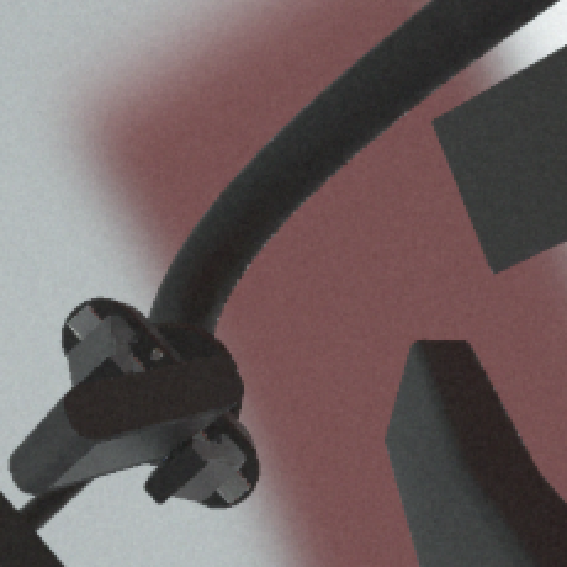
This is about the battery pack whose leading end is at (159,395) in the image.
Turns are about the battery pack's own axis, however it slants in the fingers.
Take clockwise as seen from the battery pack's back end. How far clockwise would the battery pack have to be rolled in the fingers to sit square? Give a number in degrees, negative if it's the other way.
24
